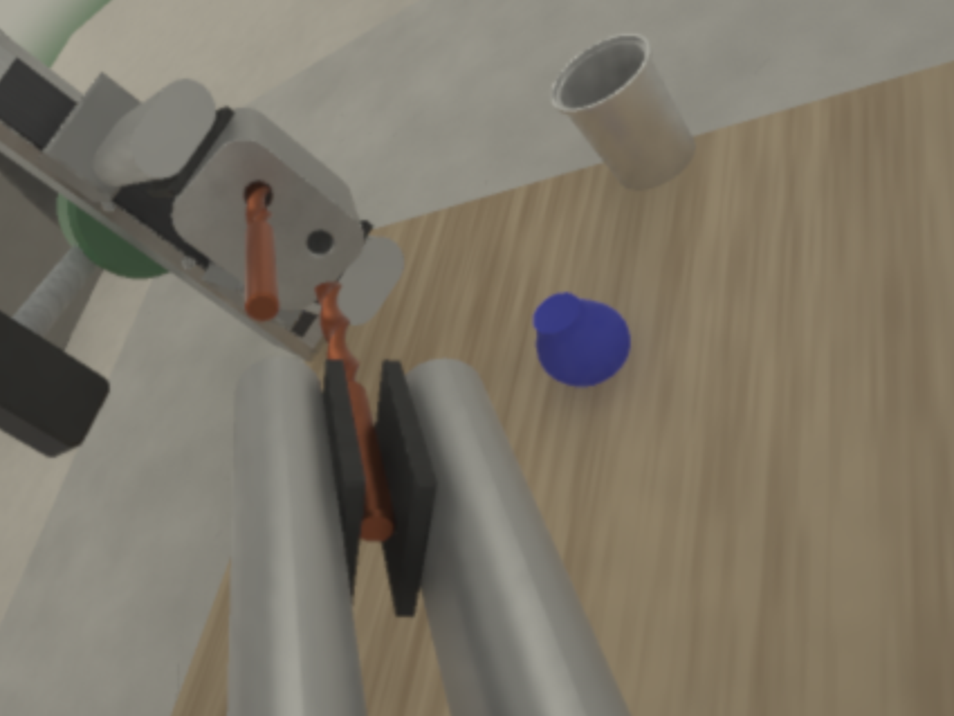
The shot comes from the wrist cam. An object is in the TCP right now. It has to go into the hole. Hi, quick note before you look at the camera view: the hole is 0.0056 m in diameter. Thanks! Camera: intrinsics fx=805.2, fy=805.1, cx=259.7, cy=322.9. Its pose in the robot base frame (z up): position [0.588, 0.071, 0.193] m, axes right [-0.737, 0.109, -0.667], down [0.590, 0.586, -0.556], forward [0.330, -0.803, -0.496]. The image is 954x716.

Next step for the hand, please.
It's lined up and straight, so guide it straight in.
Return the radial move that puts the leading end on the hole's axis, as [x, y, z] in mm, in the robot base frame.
[0.1, 0.0, -0.1]
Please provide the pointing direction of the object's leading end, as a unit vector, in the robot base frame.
[0.00, -0.99, -0.14]
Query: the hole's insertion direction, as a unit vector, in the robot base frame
[0.00, -0.99, -0.14]
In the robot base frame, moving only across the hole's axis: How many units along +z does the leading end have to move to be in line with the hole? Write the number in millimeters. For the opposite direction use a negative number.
-0.1
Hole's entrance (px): [320, 243]
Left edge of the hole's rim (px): [306, 246]
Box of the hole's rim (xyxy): [306, 231, 333, 255]
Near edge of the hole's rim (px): [317, 231]
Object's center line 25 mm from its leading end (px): [342, 359]
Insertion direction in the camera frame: [-0.01, -0.50, 0.86]
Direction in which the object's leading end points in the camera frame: [-0.02, -0.50, 0.86]
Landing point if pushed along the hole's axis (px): [320, 243]
